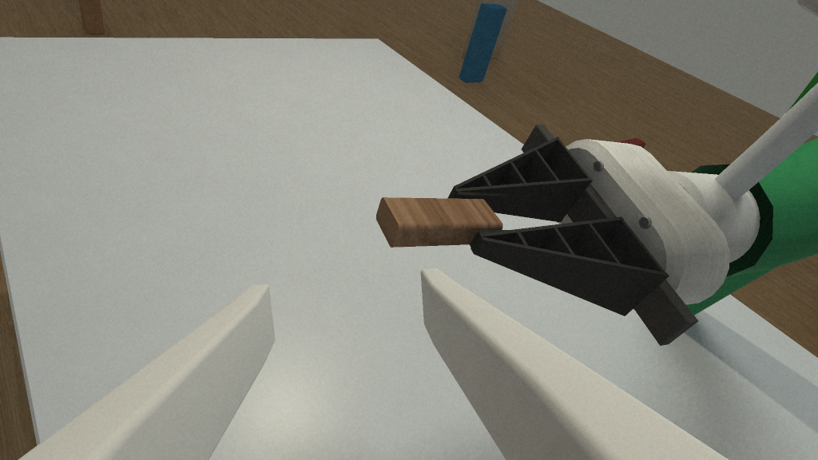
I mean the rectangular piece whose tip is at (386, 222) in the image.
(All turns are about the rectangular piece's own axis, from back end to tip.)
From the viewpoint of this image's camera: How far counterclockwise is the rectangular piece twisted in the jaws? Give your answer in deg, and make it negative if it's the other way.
+8
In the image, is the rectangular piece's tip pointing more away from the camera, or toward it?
Toward
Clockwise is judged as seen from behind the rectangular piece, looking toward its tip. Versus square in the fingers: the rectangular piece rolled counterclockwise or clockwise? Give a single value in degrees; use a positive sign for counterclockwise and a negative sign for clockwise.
-8
